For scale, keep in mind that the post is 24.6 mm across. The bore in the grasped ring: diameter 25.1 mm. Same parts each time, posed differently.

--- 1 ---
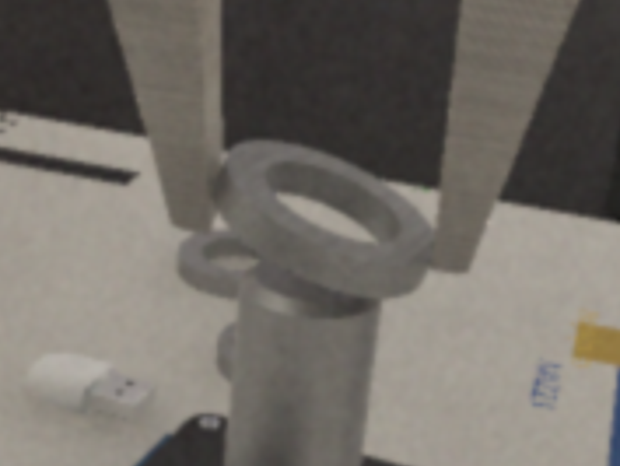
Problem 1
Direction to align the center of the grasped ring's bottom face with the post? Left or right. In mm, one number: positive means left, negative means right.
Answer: 0
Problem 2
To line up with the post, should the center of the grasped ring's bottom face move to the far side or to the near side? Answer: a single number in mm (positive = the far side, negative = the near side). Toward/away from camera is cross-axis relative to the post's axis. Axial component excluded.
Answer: -3
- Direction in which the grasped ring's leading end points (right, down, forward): [-0.42, 0.83, 0.37]

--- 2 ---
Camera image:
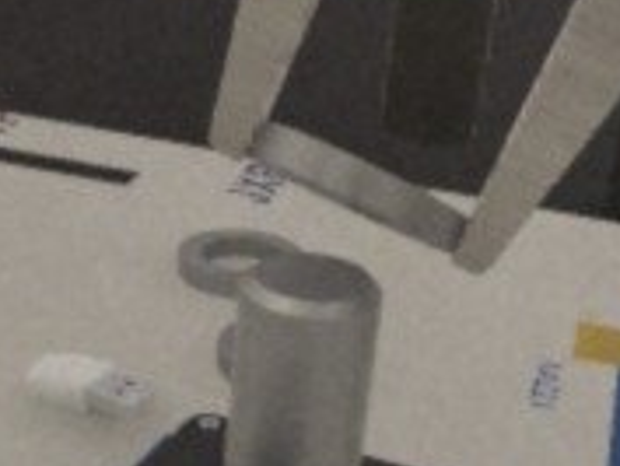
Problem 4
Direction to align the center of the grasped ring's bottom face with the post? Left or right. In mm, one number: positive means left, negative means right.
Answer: 5
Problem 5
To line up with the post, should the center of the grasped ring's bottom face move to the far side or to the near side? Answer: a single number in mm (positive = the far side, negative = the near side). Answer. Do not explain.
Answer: -5
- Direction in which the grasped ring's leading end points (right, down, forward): [-0.43, 0.90, -0.05]

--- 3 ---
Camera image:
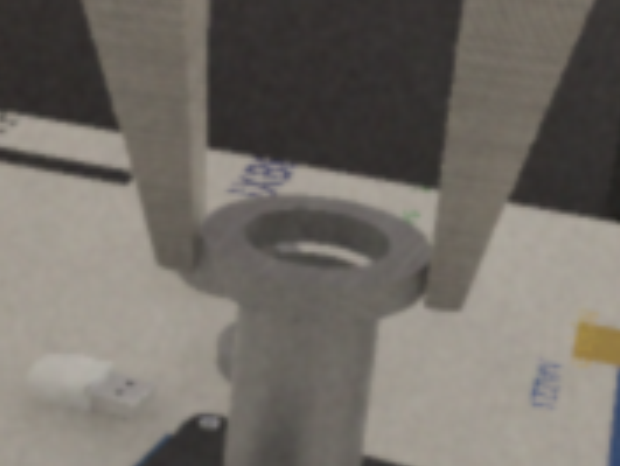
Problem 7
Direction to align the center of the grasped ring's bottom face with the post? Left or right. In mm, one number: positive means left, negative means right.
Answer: 0
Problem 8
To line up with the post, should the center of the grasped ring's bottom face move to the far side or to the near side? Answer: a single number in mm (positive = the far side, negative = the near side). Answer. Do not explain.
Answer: 0
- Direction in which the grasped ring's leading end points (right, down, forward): [-0.12, 0.92, 0.37]

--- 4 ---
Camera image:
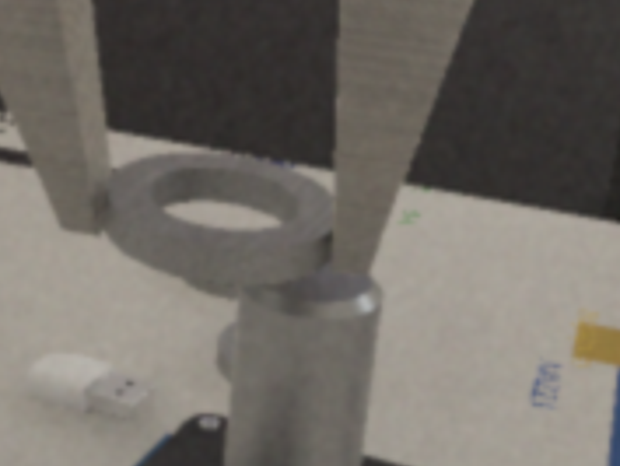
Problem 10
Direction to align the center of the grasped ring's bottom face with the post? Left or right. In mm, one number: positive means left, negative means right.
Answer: -16
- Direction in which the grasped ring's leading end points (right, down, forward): [-0.17, 0.90, 0.40]

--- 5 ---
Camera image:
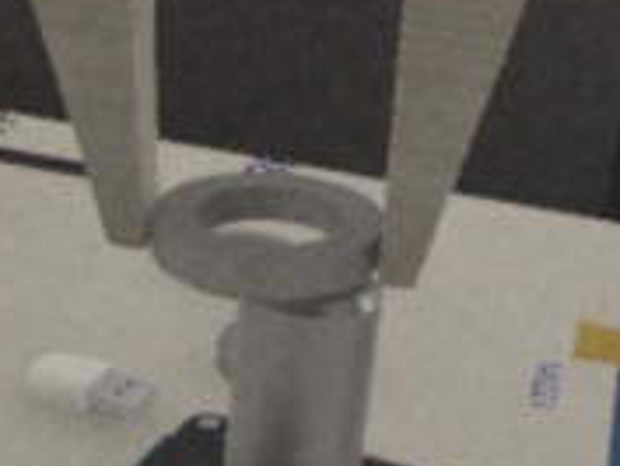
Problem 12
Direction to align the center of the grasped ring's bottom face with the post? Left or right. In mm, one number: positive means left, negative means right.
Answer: -8
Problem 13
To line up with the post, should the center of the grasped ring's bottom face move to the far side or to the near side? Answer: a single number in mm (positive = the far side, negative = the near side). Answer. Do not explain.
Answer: 1
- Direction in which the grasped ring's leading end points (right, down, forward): [-0.07, 0.92, 0.39]

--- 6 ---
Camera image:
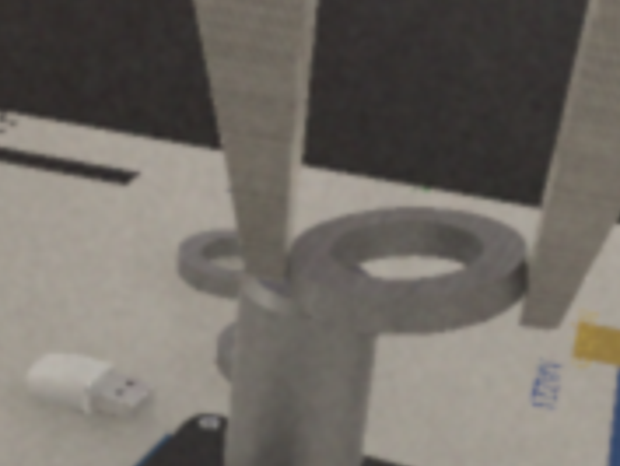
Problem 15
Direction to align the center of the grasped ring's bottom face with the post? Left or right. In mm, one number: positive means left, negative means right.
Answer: 16
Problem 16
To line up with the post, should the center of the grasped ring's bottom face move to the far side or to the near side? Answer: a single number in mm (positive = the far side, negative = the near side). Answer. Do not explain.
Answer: 9
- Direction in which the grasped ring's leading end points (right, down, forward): [0.03, 0.93, 0.36]

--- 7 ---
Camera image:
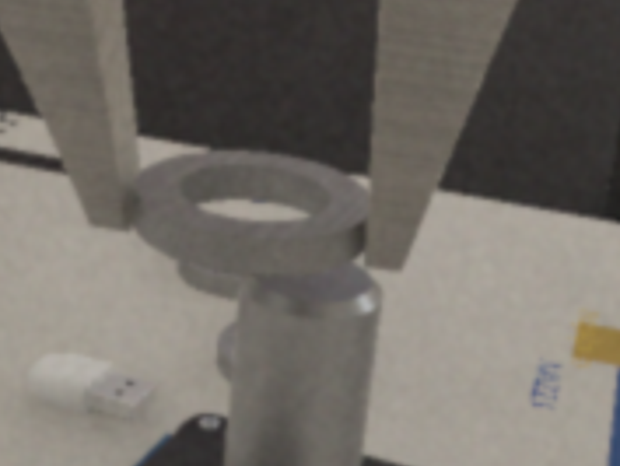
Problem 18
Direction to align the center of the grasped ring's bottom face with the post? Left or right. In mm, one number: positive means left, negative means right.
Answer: -11
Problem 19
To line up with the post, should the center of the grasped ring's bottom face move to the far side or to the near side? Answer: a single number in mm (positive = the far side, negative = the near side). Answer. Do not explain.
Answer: 3
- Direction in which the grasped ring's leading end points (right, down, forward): [-0.12, 0.92, 0.37]

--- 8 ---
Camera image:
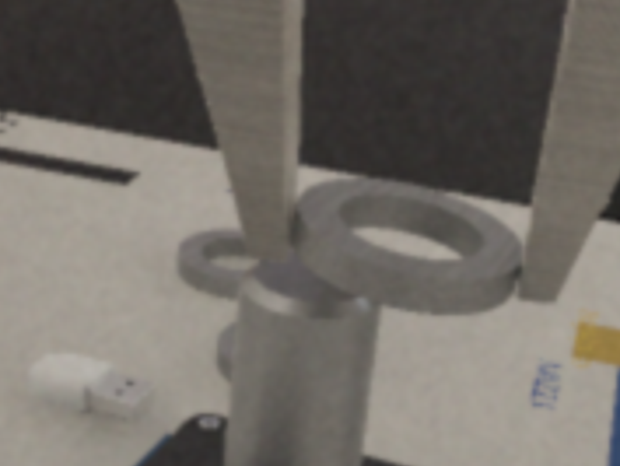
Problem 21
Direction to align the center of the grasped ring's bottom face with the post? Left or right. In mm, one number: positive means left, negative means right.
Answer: 15
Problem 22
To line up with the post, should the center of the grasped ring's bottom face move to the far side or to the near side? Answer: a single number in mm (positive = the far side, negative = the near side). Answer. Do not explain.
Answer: 1
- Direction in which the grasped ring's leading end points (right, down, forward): [-0.22, 0.90, 0.37]
